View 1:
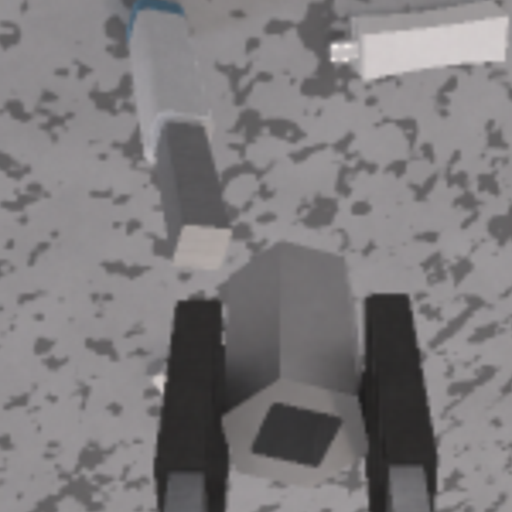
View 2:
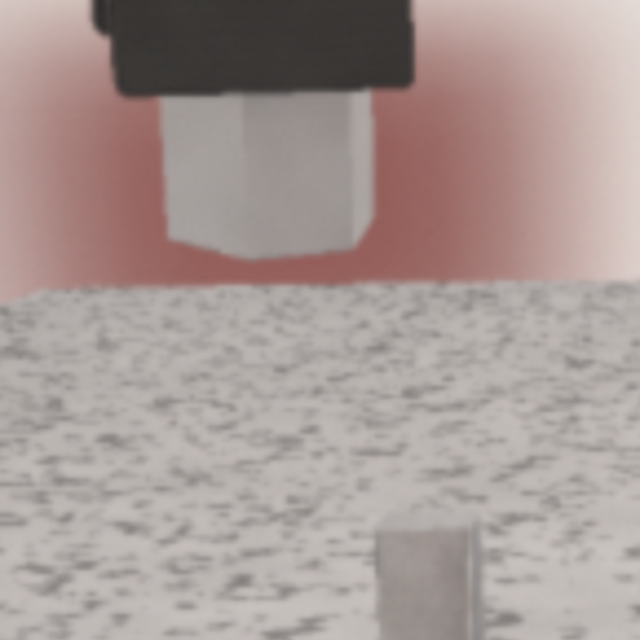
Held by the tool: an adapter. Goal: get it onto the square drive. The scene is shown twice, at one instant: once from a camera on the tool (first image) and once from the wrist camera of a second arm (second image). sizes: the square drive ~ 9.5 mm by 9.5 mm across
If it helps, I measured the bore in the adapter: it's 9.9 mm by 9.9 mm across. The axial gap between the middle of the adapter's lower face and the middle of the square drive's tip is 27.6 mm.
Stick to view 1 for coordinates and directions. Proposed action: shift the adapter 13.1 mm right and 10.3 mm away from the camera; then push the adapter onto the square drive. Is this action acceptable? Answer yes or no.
No. That move goes the wrong way. Tilt the adapter's tail end 12° right, pivoting on its leading end. Move the adapter 13.1 mm left and 10.3 mm away from the camera. Then slide it straight on.
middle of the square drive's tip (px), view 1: [201, 247]
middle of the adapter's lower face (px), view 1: [293, 290]
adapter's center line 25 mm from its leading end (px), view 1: [295, 427]
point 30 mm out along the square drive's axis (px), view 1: [228, 373]
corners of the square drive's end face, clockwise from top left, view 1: [183, 224], [233, 229], [219, 270], [170, 265]
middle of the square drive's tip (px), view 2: [428, 519]
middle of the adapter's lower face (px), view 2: [272, 230]
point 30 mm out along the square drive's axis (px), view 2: [414, 207]
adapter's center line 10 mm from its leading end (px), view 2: [268, 127]
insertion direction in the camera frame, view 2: [0.03, 0.95, 0.32]
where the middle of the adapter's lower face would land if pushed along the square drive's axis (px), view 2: [289, 508]
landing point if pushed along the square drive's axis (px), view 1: [259, 184]

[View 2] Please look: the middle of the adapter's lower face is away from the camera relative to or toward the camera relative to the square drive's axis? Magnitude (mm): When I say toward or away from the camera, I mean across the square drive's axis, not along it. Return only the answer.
away, 9.4 mm
